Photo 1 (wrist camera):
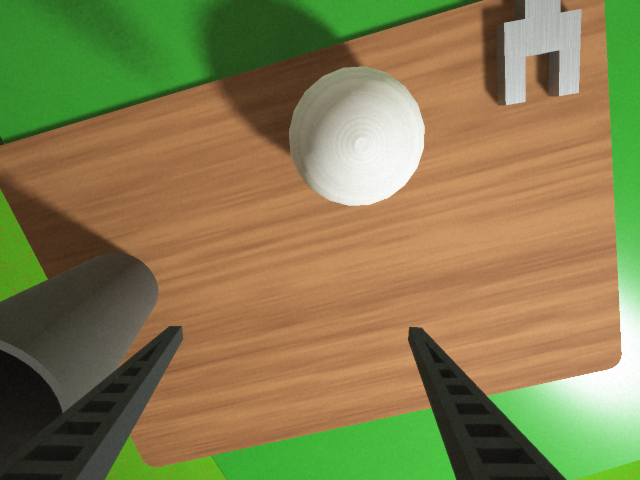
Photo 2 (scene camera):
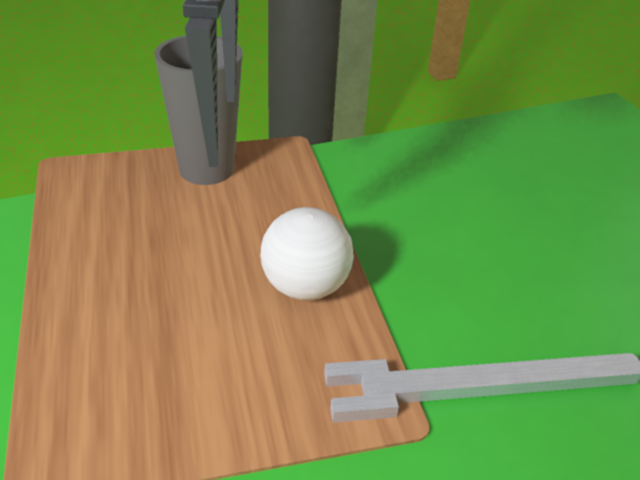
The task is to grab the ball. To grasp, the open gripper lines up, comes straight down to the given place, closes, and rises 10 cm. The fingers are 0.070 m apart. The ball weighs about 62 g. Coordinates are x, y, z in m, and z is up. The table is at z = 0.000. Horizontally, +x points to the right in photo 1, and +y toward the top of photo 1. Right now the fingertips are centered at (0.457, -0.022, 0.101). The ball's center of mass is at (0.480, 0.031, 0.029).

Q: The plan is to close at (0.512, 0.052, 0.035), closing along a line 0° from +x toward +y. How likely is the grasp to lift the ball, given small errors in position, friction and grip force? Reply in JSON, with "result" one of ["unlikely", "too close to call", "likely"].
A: {"result": "unlikely"}
